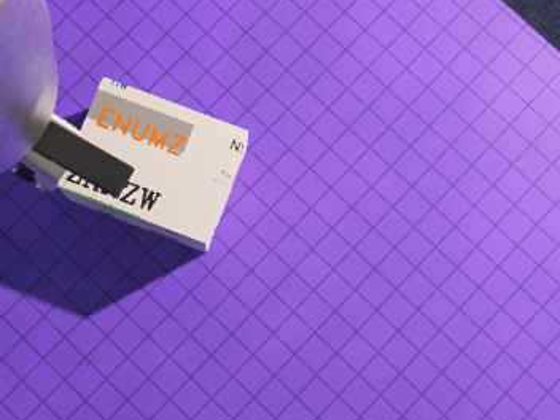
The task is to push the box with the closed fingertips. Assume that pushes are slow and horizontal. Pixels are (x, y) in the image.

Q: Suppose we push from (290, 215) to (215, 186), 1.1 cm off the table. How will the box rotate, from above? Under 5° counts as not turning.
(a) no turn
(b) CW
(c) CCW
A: a
